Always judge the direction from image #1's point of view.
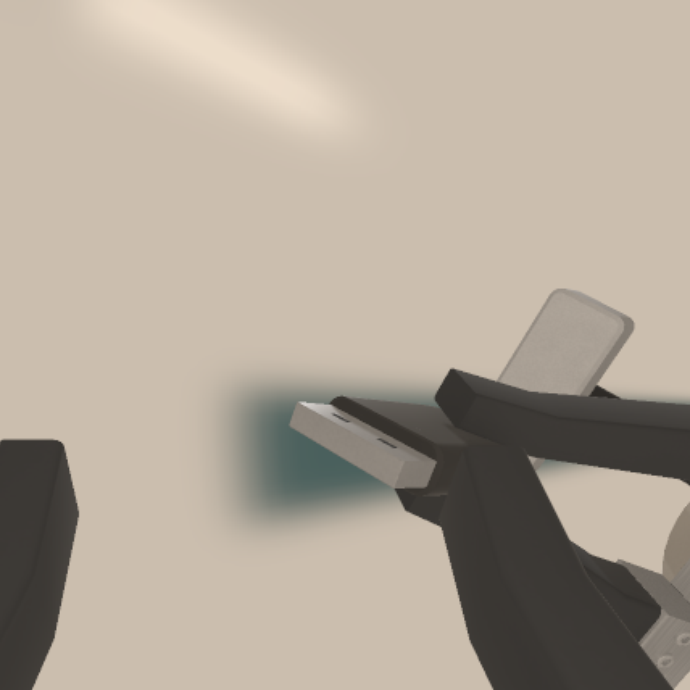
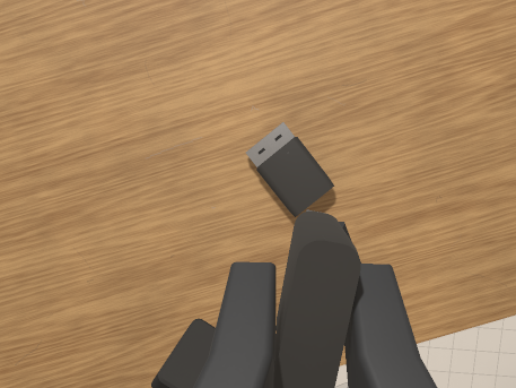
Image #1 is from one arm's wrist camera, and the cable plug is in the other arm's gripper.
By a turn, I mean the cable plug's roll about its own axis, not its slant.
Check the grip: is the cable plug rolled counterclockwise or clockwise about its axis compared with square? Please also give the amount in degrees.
10° counterclockwise
